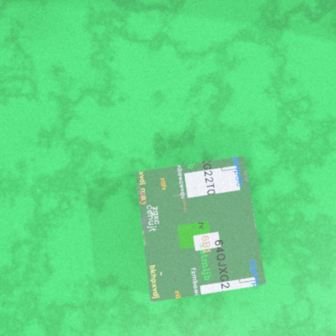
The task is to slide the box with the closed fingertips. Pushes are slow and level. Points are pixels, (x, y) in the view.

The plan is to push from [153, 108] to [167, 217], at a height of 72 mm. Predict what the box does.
It slides, and turns counterclockwise by about 25° (seen from above).
